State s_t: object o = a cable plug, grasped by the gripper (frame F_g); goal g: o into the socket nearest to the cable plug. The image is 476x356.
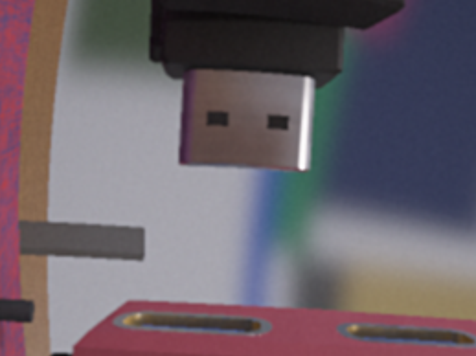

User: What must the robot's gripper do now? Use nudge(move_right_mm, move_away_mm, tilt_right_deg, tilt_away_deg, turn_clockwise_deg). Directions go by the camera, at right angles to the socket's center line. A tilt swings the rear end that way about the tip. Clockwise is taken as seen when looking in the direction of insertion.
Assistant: nudge(-4.7, -2.5, 0, 2, 6)

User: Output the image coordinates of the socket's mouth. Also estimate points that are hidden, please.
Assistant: (191, 322)

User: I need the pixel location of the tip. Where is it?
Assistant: (243, 167)

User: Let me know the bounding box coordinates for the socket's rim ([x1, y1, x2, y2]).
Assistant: [118, 313, 261, 333]

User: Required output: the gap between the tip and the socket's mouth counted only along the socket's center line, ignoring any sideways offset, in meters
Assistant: 0.0162

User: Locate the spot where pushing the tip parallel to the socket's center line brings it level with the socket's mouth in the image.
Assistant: (236, 317)
